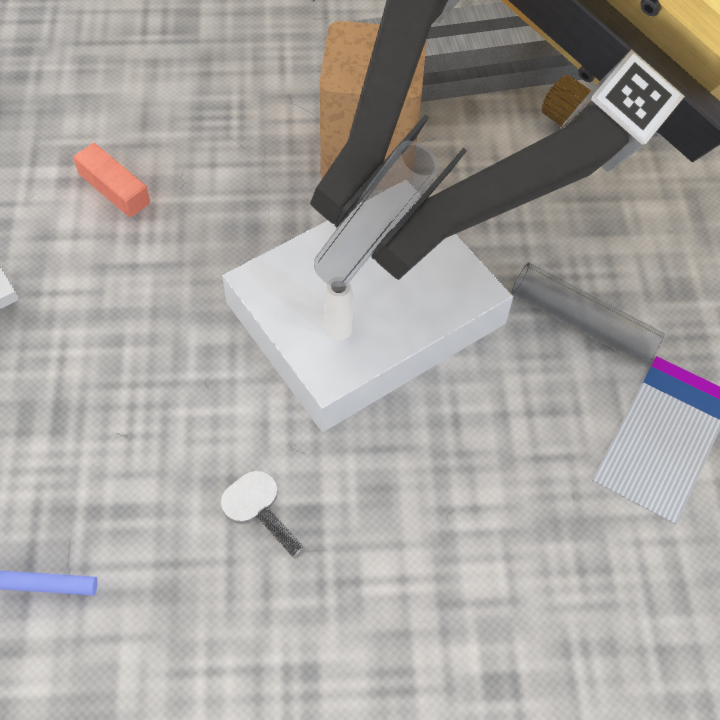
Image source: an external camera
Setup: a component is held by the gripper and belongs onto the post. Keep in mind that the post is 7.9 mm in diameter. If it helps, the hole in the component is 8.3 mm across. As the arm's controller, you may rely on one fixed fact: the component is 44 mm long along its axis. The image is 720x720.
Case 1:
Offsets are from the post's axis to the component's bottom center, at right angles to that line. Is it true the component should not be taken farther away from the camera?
Yes

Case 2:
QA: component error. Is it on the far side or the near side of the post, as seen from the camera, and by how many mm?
Far side, 1 mm

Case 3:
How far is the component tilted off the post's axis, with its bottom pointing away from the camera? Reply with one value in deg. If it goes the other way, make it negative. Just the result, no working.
-1.1

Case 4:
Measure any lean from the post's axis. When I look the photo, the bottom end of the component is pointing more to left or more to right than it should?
left

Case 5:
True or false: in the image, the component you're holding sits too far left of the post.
True

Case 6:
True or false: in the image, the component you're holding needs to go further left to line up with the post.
False
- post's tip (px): x=338, y=286
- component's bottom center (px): x=332, y=269
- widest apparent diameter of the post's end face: 24 px
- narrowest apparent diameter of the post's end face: 20 px
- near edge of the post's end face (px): x=338, y=296
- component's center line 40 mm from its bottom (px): x=410, y=170
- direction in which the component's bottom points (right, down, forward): [-0.45, 0.47, 0.76]
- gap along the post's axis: 6 mm
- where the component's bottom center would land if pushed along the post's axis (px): x=332, y=283
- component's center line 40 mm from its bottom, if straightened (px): x=332, y=160
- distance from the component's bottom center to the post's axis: 2 mm
